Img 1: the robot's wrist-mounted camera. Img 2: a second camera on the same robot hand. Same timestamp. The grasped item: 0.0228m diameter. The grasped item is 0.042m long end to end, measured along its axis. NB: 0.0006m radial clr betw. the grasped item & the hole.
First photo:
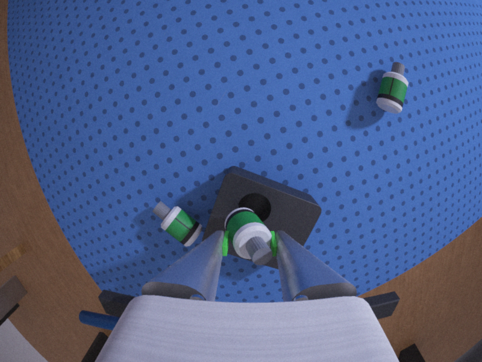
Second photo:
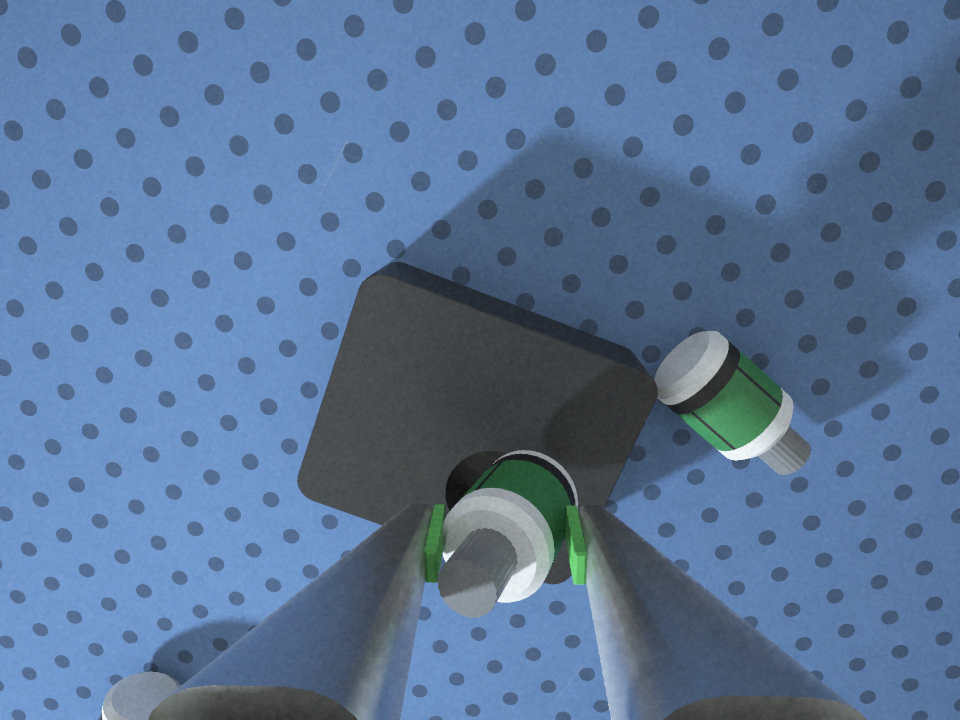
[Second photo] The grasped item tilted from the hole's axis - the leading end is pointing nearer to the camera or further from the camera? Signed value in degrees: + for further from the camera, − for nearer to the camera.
3
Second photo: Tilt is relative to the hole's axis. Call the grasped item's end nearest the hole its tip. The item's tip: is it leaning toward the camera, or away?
away
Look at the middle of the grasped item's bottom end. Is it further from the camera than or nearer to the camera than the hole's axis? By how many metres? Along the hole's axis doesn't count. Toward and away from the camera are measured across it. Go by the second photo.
0.0053 m nearer
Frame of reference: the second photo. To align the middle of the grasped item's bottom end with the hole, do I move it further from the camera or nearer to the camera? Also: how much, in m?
0.0053 m further
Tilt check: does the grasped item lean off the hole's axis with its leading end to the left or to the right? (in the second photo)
Right
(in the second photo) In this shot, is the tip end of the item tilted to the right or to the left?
It's tilted to the right.
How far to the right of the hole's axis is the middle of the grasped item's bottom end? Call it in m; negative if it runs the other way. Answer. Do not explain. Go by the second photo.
0.0098
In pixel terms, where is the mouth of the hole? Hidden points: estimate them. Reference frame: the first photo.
[254, 209]
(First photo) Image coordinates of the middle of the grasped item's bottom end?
[240, 221]
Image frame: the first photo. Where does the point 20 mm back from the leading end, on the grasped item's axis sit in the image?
[249, 236]
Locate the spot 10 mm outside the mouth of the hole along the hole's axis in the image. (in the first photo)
[254, 214]
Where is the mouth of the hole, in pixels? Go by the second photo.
[492, 494]
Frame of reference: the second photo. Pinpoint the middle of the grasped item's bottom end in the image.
[532, 492]
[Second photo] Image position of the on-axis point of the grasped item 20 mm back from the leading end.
[505, 532]
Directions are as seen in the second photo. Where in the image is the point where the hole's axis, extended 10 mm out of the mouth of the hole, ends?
[491, 514]
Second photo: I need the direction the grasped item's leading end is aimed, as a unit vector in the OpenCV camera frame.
[0.35, -0.22, 0.91]
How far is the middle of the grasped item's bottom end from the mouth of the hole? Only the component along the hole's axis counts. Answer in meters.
0.0096 m
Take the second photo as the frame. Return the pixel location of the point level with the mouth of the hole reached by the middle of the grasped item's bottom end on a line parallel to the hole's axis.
[530, 475]
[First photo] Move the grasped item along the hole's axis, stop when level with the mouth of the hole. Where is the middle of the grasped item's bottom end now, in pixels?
[240, 216]
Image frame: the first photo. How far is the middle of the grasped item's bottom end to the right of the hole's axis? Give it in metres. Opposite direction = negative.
-0.0095
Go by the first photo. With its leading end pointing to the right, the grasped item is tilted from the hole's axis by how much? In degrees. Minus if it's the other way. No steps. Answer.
-19
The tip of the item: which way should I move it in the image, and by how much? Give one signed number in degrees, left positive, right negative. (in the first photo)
-19°
